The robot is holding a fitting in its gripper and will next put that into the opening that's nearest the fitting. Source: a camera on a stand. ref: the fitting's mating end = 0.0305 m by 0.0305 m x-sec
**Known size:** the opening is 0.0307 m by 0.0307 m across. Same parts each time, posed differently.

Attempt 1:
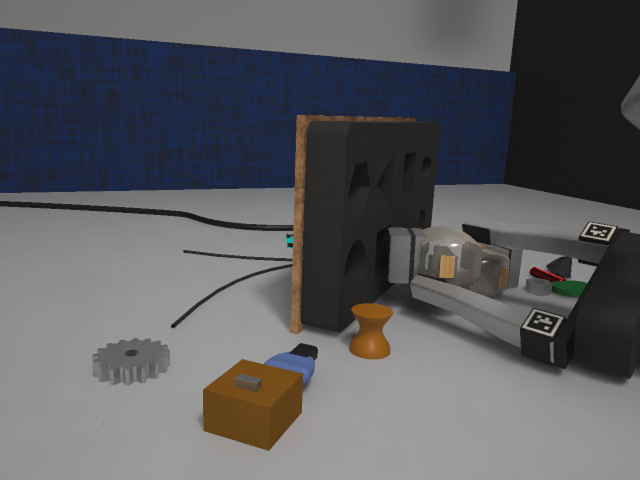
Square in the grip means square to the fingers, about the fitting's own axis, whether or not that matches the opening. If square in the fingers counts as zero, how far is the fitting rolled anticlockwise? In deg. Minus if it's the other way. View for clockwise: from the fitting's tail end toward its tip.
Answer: -32.5

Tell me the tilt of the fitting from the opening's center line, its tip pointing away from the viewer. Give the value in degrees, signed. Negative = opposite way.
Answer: -19.6

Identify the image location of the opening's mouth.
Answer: (382, 250)

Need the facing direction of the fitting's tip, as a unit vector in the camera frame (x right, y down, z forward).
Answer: [-1.00, -0.04, 0.06]

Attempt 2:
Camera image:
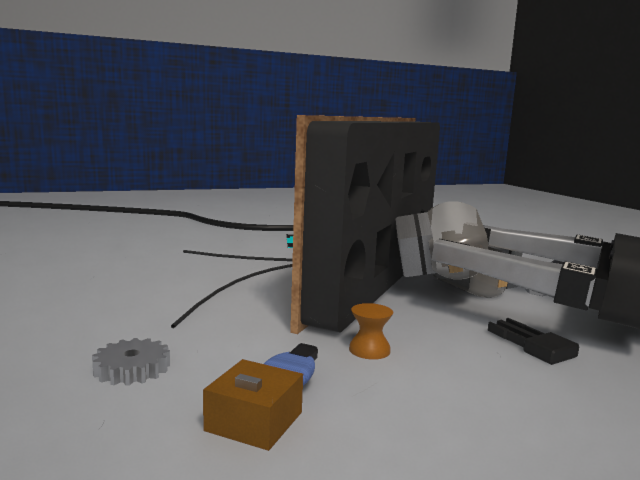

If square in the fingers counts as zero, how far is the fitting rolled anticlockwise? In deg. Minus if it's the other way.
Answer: +23.4

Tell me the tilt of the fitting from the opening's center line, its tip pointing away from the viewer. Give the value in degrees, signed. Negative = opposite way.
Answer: -13.5

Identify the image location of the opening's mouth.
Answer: (382, 250)

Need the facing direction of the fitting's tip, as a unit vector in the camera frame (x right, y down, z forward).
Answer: [-0.98, 0.15, 0.16]

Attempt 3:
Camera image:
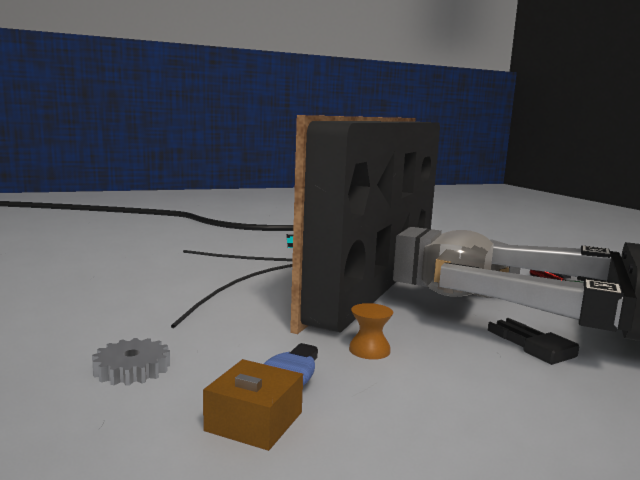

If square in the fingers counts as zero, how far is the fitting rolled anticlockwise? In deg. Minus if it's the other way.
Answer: 0.0

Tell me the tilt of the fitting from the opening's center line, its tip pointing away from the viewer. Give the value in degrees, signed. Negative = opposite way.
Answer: 0.0

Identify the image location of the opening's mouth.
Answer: (382, 250)

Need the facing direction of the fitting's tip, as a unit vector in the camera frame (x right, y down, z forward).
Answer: [-0.91, -0.13, 0.39]

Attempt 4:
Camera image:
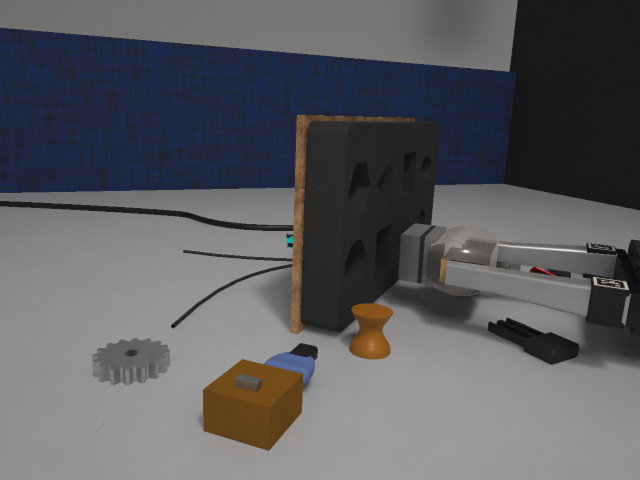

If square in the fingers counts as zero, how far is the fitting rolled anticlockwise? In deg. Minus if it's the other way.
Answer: +3.3

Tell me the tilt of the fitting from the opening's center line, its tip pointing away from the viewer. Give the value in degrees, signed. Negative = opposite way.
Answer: 0.0

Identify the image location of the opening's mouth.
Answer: (382, 250)

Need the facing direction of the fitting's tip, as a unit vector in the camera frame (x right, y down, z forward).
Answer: [-0.91, -0.13, 0.39]

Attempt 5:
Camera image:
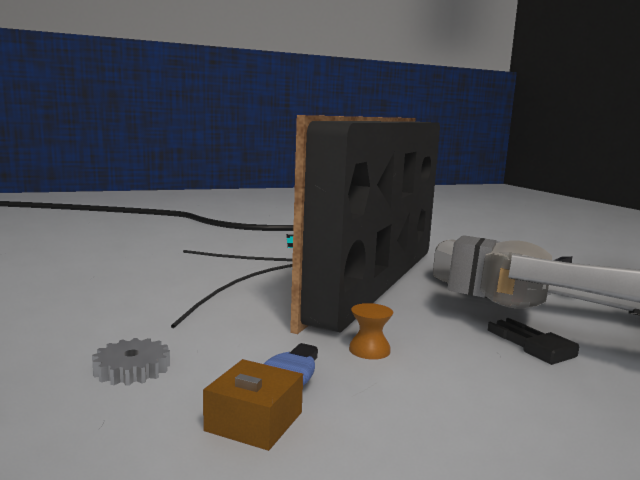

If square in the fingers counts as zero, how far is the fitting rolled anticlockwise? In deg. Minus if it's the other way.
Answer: +16.6

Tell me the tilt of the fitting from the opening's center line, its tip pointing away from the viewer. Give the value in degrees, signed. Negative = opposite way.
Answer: -1.9

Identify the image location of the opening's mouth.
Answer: (382, 250)

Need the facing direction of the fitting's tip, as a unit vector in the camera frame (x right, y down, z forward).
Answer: [-0.92, -0.15, 0.36]

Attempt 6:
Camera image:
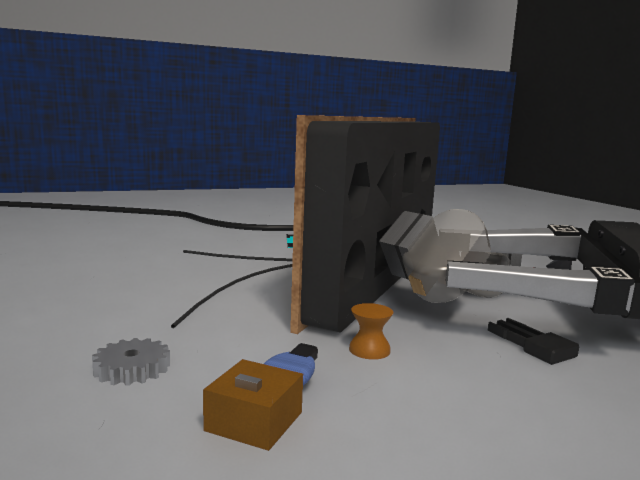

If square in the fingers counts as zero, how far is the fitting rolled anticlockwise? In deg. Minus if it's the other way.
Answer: +29.4

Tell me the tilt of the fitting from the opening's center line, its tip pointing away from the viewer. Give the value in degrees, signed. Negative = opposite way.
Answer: +17.9

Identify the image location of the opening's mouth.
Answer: (382, 250)

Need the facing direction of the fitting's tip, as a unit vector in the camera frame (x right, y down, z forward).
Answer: [-0.73, -0.20, 0.66]

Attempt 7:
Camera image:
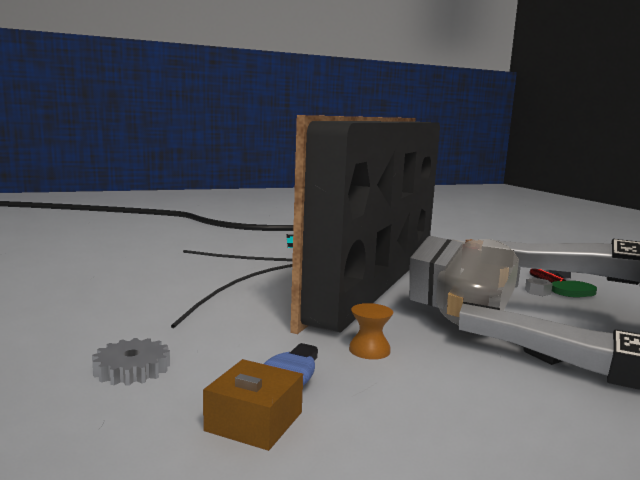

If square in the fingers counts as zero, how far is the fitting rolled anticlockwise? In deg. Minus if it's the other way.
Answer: -3.0

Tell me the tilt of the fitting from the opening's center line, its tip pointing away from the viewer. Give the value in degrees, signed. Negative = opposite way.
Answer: +5.4

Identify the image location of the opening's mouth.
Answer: (382, 250)

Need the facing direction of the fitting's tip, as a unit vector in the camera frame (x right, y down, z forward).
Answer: [-0.85, -0.20, 0.48]

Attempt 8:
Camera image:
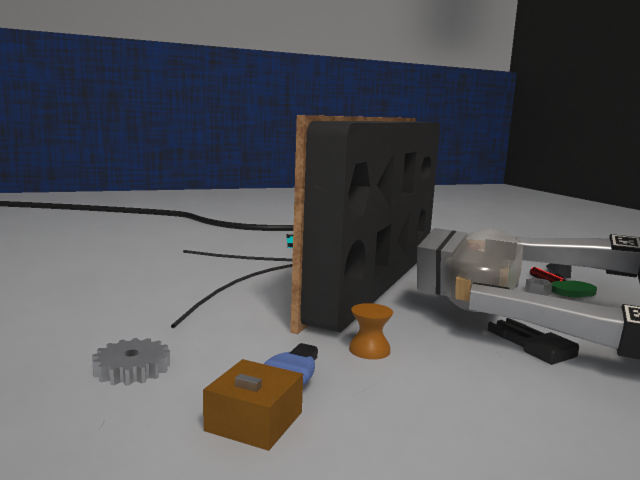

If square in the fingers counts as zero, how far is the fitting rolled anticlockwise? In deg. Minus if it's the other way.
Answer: -0.2

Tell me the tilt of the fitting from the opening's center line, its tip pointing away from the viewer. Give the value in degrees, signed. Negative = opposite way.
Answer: +6.0

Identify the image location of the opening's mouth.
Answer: (382, 250)

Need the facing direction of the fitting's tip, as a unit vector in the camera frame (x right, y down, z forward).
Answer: [-0.86, -0.15, 0.49]
